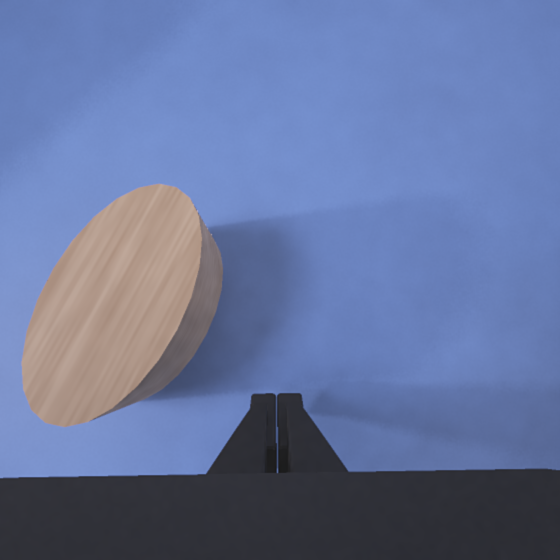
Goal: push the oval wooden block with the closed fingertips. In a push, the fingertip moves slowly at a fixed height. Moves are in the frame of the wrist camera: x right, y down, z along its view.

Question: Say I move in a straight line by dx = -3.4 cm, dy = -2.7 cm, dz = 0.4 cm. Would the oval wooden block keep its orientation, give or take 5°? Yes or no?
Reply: Yes

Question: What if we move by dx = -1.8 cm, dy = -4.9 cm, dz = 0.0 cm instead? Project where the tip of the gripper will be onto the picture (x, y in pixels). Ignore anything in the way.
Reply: (218, 253)

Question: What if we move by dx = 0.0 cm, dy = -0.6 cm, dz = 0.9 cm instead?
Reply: (276, 382)

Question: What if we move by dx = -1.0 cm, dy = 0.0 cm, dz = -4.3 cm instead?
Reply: (225, 478)
